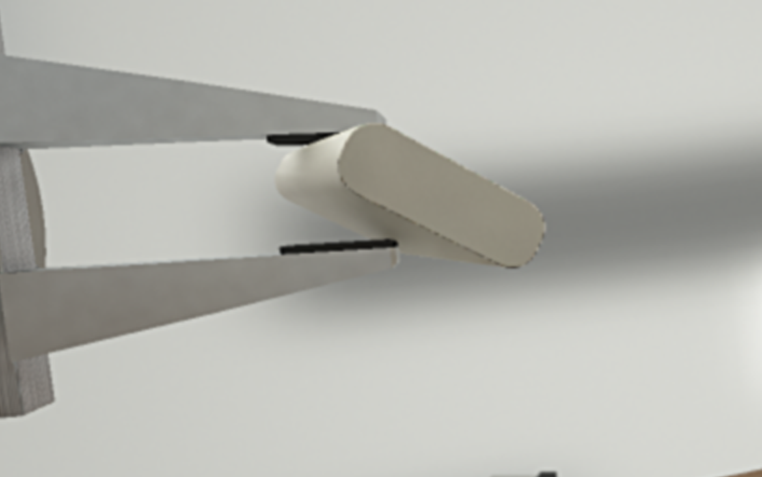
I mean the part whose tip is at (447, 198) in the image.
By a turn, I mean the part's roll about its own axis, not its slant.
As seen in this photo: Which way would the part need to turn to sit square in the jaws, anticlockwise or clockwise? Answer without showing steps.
anticlockwise
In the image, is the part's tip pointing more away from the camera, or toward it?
toward
